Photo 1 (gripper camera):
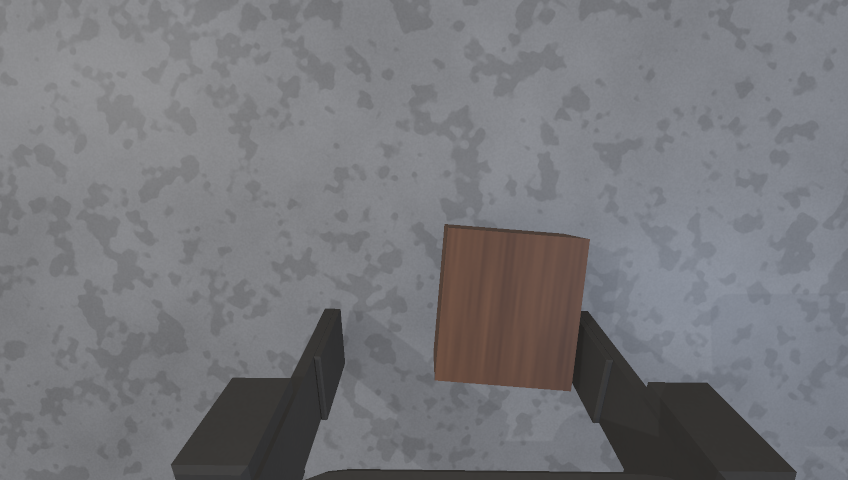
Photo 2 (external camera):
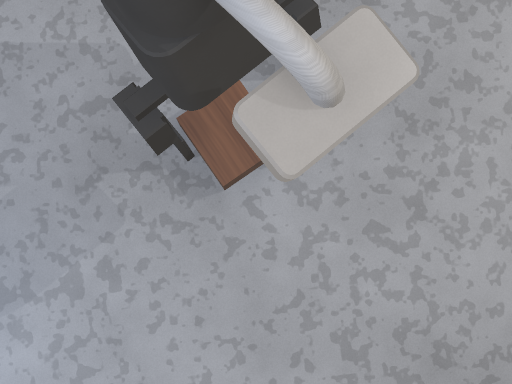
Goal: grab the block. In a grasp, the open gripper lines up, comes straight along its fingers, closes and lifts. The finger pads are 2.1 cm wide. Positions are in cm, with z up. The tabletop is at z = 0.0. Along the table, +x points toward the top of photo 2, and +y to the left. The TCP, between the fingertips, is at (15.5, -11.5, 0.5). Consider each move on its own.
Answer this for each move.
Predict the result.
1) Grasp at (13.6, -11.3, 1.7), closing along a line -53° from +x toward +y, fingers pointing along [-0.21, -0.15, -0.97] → It's held firmly, and lifts cleanly.
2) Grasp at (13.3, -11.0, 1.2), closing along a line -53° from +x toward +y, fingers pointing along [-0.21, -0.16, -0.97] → It's held firmly, and lifts cleanly.
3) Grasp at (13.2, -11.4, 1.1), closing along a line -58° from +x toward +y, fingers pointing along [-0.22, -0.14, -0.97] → It's held firmly, and lifts cleanly.
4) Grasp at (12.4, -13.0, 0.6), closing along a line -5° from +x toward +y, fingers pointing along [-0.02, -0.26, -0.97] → It slips out as the fingers close.
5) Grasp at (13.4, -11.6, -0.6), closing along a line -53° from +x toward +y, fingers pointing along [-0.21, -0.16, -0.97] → A finger hits the table on the way in.
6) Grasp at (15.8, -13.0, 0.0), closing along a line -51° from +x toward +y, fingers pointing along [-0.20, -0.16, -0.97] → A finger hits the block on the way in.
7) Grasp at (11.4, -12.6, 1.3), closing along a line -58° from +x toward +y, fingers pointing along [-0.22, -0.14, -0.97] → It's held firmly, and lifts cleanly.
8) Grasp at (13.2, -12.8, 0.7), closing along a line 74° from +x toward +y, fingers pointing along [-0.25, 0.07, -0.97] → A finger hits the block on the way in.
